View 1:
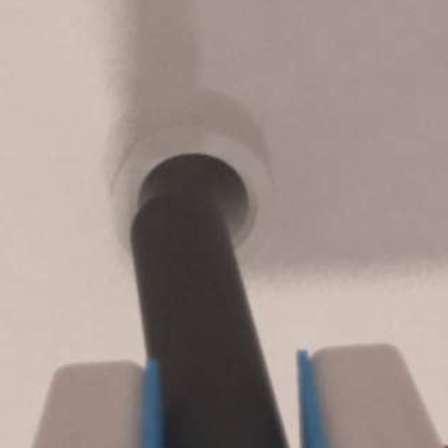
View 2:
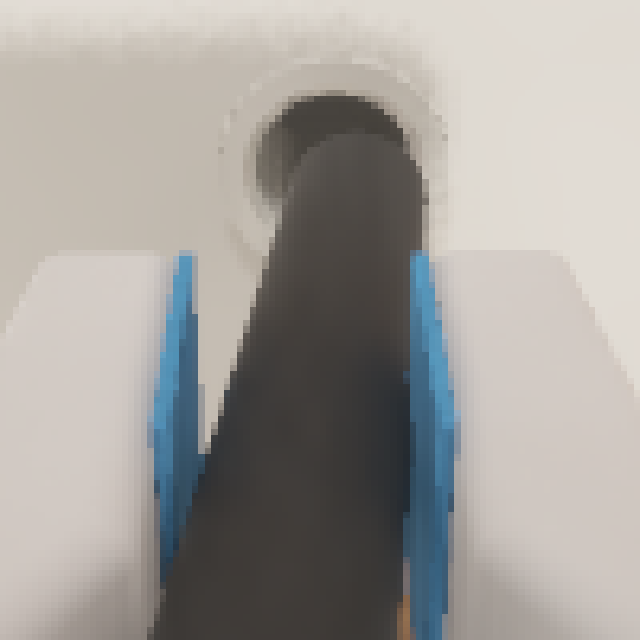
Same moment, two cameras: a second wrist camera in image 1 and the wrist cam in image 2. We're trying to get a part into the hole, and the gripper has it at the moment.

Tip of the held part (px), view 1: [178, 233]
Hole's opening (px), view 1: [193, 207]
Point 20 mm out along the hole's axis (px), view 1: [195, 299]
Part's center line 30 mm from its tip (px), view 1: [215, 409]
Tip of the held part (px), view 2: [358, 198]
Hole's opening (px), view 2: [334, 172]
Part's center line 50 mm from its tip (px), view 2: [288, 577]
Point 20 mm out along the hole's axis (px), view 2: [341, 286]
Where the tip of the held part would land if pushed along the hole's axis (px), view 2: [355, 170]
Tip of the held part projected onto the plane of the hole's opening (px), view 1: [178, 210]
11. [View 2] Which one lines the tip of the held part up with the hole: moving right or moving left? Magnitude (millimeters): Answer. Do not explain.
Left, 2 mm
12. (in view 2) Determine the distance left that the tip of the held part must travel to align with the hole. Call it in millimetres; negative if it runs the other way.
2
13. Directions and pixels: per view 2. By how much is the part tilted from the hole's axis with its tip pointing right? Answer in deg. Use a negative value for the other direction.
5
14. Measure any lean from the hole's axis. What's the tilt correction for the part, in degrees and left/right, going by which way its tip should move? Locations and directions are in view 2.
5° left
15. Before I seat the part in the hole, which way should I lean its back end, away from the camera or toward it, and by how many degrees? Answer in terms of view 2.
Away from the camera, by 4 degrees.
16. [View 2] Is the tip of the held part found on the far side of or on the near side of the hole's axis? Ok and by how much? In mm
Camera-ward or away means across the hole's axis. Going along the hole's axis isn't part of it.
0 mm
